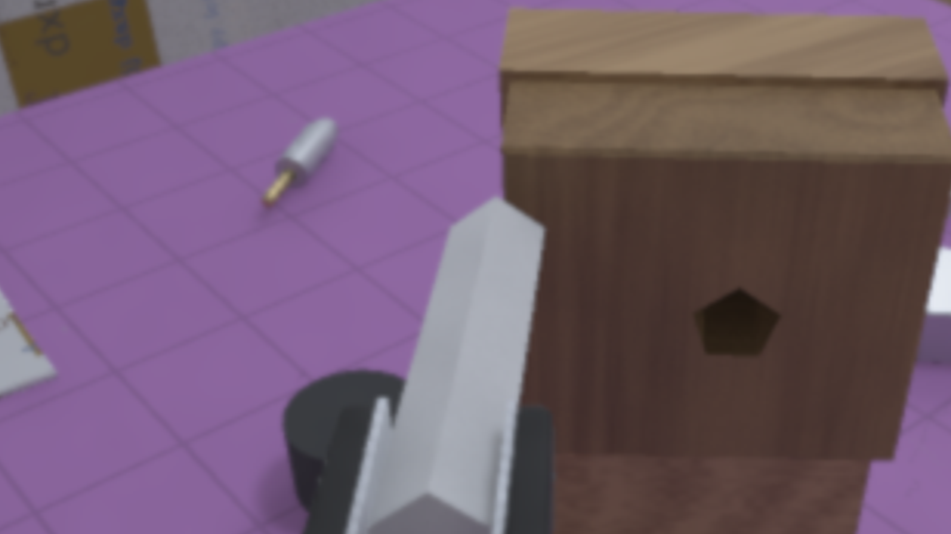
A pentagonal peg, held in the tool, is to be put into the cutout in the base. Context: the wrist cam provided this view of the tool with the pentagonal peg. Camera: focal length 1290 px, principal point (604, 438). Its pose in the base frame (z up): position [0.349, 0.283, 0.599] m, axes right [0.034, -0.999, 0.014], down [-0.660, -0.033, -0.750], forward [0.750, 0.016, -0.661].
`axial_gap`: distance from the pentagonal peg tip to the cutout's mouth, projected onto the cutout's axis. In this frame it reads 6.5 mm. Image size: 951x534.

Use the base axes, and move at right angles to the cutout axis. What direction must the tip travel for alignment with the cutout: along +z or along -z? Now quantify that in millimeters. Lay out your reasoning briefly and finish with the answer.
Move right ≈ 33.4 mm, along [0.02, -1.00, 0.01]
Move to the far side ≈ 18.4 mm, along [0.00, -0.01, -1.00]
z: 33.4 × 0.01 + 18.4 × -1.0 = -18.1 mm
Final answer: 18.1 mm -z
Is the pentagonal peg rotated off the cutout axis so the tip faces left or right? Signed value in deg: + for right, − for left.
1
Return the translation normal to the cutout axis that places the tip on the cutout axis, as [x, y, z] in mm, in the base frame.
[0.6, -33.7, -17.9]
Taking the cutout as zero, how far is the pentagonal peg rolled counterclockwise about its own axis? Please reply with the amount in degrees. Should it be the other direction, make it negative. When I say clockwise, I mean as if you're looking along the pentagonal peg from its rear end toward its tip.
1
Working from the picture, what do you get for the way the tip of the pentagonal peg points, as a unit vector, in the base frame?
[0.99, 0.00, -0.11]
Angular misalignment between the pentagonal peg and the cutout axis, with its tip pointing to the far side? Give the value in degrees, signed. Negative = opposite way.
6
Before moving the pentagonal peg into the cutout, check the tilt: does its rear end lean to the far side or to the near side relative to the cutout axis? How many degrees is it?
6° to the near side
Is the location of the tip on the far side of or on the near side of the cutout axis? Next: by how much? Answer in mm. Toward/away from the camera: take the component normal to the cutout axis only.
18.4 mm to the near side
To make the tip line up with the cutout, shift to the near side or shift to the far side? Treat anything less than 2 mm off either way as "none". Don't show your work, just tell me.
Far side
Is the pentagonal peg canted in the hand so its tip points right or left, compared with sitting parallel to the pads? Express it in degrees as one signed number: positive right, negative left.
1
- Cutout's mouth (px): (735, 325)
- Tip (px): (498, 241)
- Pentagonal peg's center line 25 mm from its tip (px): (478, 336)
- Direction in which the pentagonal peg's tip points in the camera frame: [0.03, -0.57, 0.82]
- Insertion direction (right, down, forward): [0.02, -0.66, 0.75]
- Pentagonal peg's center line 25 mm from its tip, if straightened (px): (481, 356)
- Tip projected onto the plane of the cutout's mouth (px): (501, 215)
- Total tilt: 6°
